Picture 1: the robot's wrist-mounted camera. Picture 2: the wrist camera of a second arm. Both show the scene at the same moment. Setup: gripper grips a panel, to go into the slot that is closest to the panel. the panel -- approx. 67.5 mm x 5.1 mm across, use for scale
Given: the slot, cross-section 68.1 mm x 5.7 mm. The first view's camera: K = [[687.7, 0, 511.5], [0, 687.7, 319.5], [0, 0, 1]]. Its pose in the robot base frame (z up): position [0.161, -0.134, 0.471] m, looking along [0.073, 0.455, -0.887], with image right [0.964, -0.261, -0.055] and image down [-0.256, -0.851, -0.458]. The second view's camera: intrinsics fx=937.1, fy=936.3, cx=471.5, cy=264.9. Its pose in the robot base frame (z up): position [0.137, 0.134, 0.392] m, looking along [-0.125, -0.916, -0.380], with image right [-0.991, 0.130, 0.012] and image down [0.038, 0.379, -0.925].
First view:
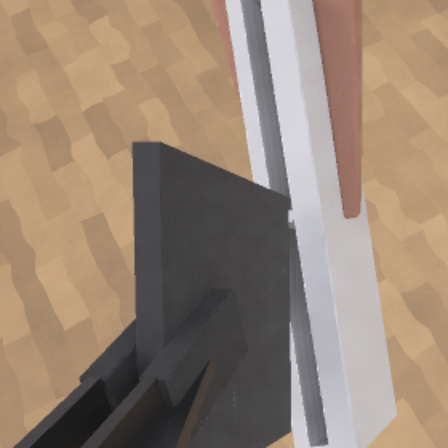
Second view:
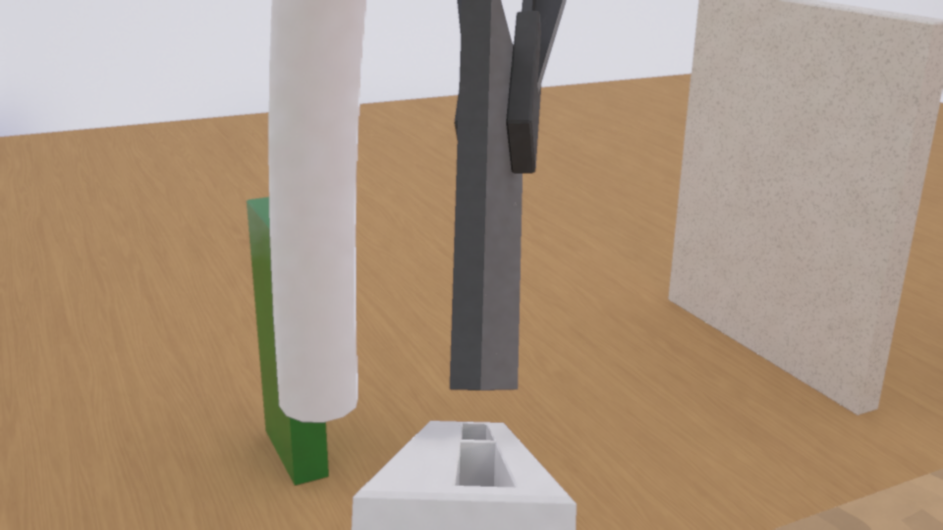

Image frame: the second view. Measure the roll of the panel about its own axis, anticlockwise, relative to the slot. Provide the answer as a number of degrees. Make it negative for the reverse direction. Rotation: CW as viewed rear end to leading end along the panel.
-8

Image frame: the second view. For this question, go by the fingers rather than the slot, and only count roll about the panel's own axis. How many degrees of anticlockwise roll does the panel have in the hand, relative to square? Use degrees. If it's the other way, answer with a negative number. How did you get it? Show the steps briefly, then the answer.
Across its leading end, its midline runs from (476, 389) to (502, 390)
Square in the fingers, that would run from (476, 389) to (502, 390)
So it's rolled about 0°
Final answer: 0

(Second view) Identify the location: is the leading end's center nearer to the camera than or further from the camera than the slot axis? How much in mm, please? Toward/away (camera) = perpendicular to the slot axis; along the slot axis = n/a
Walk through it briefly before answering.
The second view: leading end at (489, 389), slot at (475, 430)
The first view: leading end at (281, 315), slot at (302, 334)
Let g be the gap along the axis, d the offset away from the second view's camera, and s the offset to the right in the second view
s ≈ 2.5 mm
In the second view it looks 7.9 mm out along the axis: 1.0 g + 0.05 d = 7.9
In the first view it looks -6.7 mm across the axis (down is positive): 1.0 d - 0.07 s = -6.7
Solving: g = 8.2 mm, d = -6.5 mm
Final answer: 6.5 mm nearer

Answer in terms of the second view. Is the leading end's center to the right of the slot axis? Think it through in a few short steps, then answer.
Leading end at (489, 389), slot at (475, 430)
Gap along the axis ≈ 8.2 mm
Pushed straight in, it lands at (488, 432)
Its miss has a component of 12.7 px to the right
Scale that way ≈ 5.02 px/mm
Offset = 12.7 / 5.02 = 2.5 mm
Final answer: Yes
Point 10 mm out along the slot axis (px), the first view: (291, 336)
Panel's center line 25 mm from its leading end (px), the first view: (248, 318)
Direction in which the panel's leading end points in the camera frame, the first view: [0.00, -0.04, 1.00]
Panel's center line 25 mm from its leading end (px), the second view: (492, 264)
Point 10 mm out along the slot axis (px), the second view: (477, 380)
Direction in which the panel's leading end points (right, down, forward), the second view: [-0.03, 0.99, -0.13]
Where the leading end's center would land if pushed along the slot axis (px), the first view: (290, 314)

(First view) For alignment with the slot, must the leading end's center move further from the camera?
No
